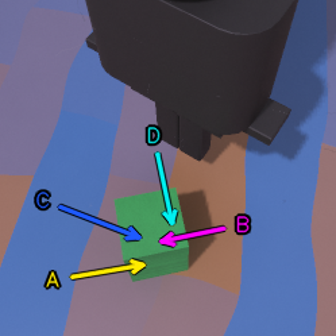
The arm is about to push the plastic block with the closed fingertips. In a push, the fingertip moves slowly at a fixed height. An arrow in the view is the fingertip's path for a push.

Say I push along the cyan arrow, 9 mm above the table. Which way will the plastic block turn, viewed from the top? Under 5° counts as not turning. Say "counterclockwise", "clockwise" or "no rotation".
clockwise

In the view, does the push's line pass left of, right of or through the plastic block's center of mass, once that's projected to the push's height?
Right of it

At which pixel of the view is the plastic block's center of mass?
(153, 236)

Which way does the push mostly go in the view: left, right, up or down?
down

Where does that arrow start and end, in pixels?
From (157, 153) to (172, 222)
